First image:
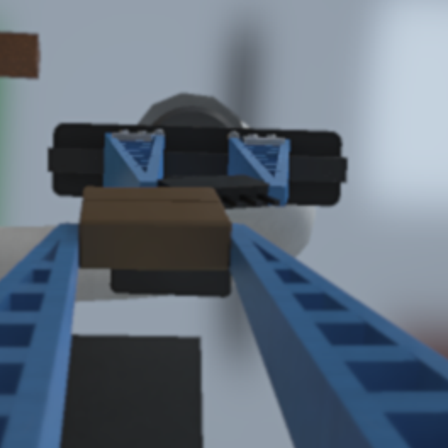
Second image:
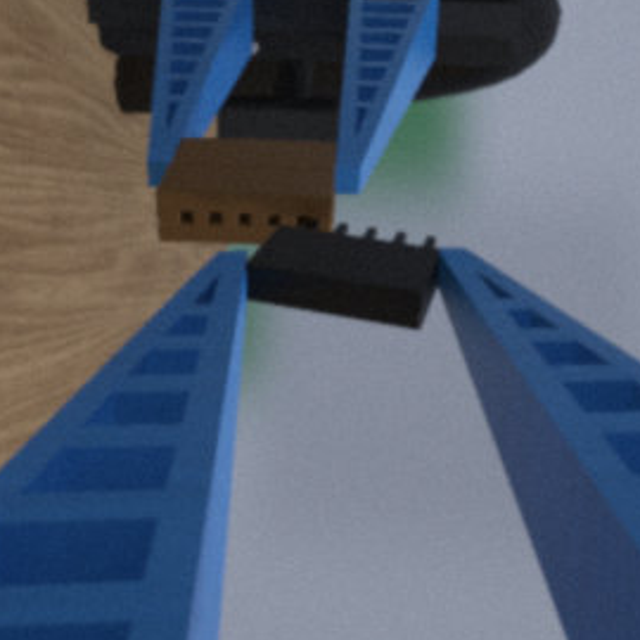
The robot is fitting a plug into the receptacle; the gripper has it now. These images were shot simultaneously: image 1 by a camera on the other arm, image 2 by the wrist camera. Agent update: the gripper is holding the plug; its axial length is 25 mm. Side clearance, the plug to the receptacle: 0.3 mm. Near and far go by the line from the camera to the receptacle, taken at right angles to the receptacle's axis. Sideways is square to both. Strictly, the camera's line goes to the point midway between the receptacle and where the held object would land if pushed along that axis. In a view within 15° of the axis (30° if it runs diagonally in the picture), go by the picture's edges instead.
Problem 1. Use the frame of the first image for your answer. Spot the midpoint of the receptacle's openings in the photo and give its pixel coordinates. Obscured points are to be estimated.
(148, 207)
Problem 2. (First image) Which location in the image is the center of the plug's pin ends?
(239, 205)
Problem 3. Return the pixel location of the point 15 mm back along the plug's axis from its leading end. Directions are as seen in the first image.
(215, 194)
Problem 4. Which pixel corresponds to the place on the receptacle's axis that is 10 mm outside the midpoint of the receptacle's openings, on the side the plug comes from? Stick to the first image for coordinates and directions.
(146, 195)
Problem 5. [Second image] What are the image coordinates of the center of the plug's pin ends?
(372, 231)
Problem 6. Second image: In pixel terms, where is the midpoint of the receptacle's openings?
(244, 219)
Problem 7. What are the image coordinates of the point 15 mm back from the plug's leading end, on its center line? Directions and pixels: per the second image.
(349, 267)
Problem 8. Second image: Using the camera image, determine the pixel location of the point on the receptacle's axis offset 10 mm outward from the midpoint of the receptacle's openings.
(235, 249)
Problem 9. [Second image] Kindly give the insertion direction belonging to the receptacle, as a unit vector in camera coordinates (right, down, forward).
[0.04, -0.39, 0.92]
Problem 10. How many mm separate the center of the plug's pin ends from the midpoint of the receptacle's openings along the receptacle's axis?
3.1 mm
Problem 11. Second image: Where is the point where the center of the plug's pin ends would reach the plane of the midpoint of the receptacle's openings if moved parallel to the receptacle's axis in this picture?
(372, 222)
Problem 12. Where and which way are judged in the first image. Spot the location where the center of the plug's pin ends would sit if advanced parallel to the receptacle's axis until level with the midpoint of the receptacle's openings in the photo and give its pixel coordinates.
(242, 209)
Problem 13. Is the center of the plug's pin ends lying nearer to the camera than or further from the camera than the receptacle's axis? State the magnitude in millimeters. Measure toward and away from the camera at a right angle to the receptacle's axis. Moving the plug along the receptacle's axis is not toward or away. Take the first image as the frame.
9.1 mm further
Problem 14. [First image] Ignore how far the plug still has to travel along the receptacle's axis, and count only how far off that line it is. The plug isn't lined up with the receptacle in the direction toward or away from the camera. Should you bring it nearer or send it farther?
Nearer
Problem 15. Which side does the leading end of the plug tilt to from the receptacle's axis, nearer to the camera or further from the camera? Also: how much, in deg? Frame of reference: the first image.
0°
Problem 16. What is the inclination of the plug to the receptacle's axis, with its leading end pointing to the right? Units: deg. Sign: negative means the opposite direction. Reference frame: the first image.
15
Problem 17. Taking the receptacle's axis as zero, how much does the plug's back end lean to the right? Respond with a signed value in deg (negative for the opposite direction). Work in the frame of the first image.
-15
